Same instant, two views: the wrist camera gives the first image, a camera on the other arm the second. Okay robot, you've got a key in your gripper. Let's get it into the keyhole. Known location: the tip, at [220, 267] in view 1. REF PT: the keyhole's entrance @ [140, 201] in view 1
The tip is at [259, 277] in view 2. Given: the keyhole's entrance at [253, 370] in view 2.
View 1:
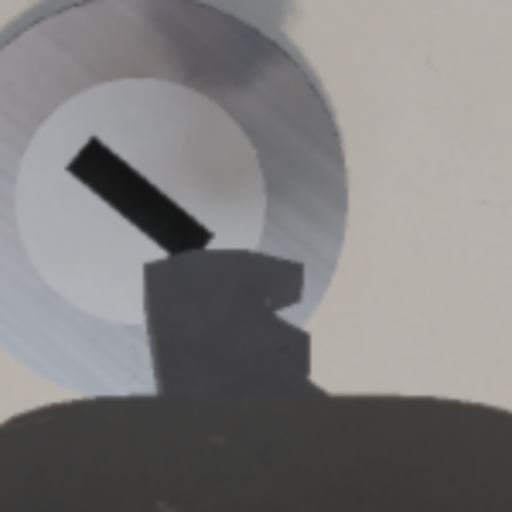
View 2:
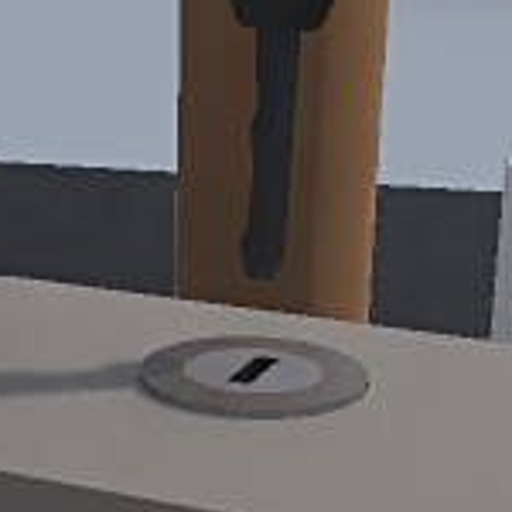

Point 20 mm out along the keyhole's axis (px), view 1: [129, 275]
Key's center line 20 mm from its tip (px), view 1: [251, 382]
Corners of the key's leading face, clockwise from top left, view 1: [196, 248], [244, 248], [243, 285], [195, 285]
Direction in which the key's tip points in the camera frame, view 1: [0.00, -0.19, 0.98]
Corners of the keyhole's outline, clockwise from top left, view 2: [225, 381], [256, 356], [279, 359], [249, 385]
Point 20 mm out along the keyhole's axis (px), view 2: [260, 186]
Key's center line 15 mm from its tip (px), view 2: [268, 139]
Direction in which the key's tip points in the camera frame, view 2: [-0.06, 0.97, 0.22]
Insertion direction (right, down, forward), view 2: [-0.02, 0.95, 0.30]
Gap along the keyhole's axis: 8.9 mm
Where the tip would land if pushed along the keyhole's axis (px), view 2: [256, 355]
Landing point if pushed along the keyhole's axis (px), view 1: [219, 235]
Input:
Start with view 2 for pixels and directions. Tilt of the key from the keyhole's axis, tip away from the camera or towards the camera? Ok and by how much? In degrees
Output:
5° towards
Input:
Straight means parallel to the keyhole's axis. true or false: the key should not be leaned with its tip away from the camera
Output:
false
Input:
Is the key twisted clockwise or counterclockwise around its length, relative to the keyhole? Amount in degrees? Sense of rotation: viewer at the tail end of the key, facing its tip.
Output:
39° counterclockwise
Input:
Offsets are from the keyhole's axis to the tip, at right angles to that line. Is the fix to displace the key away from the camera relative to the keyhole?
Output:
No
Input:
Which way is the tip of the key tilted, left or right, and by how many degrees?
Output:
Left, 2 degrees
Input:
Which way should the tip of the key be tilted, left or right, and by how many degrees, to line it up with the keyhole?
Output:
Right, 2 degrees
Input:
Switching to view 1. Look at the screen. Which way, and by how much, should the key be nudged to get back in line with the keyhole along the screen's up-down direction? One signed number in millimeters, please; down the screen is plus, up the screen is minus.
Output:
-1.9 mm
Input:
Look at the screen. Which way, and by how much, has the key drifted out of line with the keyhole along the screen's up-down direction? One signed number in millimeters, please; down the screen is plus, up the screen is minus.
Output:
+1.9 mm
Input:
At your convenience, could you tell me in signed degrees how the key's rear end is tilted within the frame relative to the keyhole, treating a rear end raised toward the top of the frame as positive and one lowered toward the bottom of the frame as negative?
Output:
-3°
